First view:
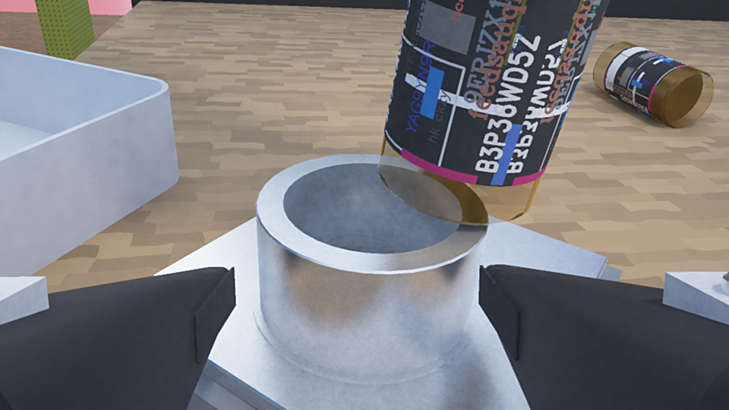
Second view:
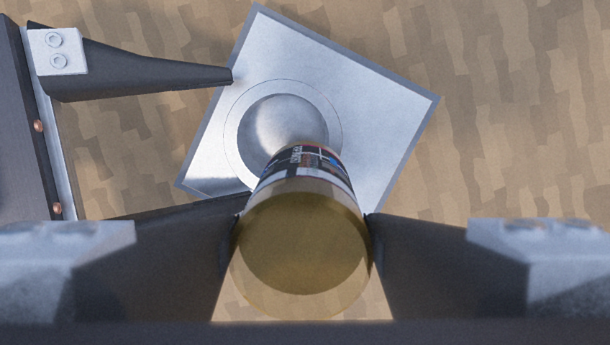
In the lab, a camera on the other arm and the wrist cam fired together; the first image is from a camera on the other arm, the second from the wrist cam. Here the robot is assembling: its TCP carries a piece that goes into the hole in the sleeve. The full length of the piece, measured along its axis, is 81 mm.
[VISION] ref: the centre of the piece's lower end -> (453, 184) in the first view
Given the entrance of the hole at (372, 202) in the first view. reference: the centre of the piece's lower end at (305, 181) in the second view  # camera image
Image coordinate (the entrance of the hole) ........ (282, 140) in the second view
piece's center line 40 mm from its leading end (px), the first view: (495, 34)
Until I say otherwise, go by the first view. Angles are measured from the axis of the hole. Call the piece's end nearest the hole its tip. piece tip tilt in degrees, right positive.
-5.5
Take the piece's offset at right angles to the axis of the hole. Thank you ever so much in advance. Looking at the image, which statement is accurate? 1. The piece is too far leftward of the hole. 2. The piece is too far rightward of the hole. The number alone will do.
2
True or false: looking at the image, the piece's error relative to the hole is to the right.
True
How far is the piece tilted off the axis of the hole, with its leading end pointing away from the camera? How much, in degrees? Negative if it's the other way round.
1.8
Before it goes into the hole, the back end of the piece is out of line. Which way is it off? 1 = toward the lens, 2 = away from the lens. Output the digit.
1
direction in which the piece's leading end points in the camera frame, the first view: [-0.15, 0.83, 0.53]
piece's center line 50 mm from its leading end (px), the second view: (303, 220)
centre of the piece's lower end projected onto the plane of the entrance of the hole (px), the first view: (451, 191)
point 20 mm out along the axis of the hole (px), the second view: (280, 143)
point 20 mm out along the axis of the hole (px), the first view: (378, 128)
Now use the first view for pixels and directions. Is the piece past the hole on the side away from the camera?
Yes
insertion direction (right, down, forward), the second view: [-0.01, -0.17, 0.99]
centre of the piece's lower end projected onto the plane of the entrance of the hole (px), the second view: (305, 180)
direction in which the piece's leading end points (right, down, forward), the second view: [0.02, -0.26, 0.97]
